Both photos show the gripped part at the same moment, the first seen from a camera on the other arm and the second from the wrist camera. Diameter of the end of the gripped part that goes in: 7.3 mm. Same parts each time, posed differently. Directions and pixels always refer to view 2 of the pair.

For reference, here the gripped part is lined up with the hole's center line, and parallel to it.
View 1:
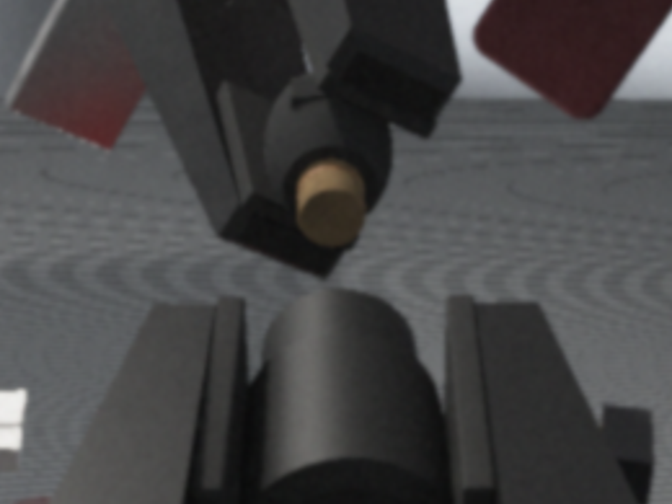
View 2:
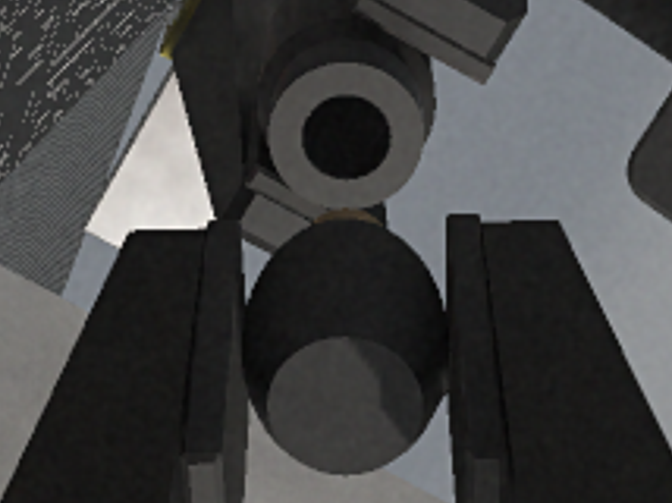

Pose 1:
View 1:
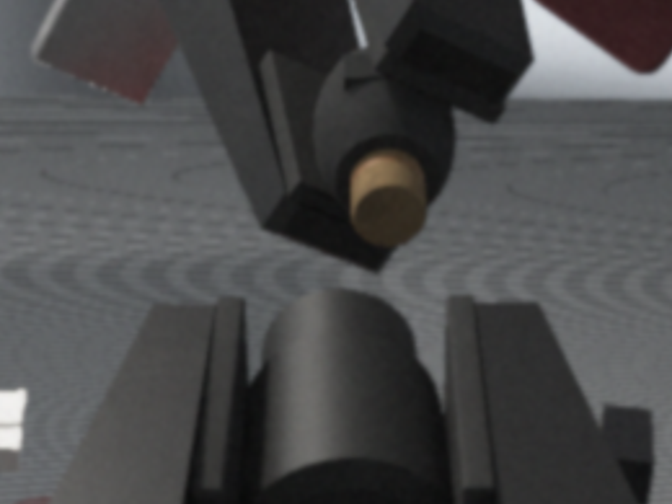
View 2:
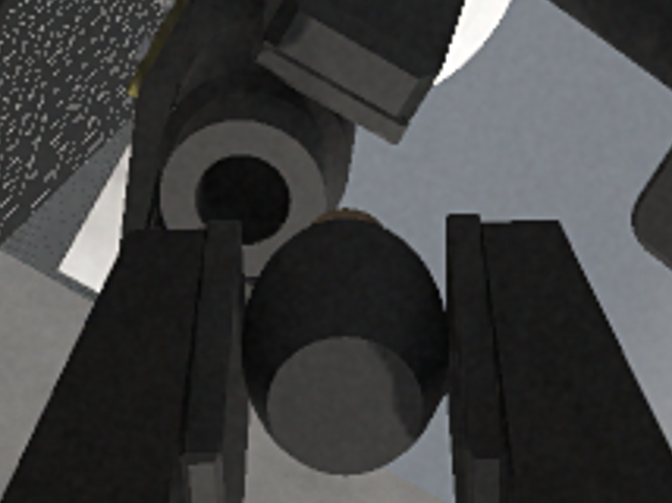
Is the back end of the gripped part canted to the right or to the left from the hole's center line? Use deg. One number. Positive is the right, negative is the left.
3.2

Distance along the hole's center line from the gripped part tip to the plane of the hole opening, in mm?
12.0 mm
